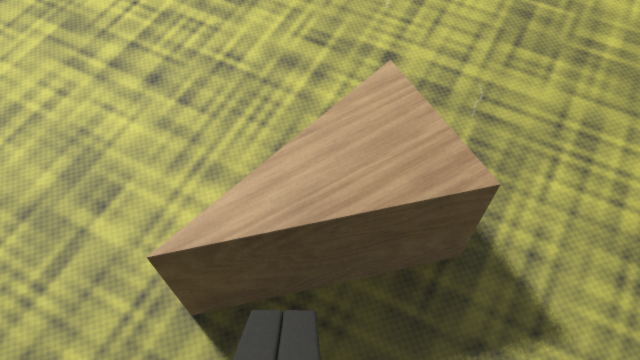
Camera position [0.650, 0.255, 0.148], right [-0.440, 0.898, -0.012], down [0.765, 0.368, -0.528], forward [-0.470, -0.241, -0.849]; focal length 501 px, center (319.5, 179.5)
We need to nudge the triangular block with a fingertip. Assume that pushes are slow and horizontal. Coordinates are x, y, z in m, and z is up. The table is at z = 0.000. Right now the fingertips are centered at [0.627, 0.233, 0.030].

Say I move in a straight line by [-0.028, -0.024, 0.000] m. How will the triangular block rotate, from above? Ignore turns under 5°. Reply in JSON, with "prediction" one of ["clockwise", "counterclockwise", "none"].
{"prediction": "clockwise"}

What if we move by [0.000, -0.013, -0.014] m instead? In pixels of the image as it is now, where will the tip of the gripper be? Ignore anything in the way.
[243, 330]
